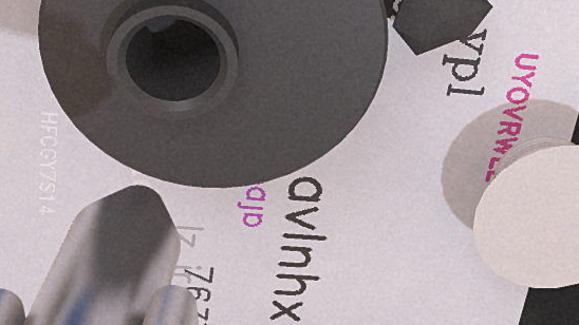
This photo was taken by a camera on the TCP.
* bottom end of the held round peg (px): x=139, y=205
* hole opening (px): x=172, y=64
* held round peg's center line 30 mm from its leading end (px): x=103, y=299
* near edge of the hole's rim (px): x=180, y=23
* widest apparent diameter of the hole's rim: 96 px
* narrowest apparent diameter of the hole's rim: 82 px
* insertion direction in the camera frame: [-0.11, -0.43, 0.90]
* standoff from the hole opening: 3.6 cm
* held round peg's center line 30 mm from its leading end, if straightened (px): x=119, y=304
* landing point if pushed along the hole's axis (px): x=157, y=116
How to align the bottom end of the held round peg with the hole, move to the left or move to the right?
right
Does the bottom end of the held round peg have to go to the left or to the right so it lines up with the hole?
right
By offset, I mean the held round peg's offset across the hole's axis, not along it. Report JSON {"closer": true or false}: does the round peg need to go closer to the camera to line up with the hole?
{"closer": true}
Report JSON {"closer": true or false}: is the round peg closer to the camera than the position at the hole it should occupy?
{"closer": false}
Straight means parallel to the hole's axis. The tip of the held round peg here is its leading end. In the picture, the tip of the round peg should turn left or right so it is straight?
left
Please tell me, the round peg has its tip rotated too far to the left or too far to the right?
Too far to the right.
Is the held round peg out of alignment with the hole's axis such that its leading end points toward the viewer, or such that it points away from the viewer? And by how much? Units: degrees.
away, 1 deg
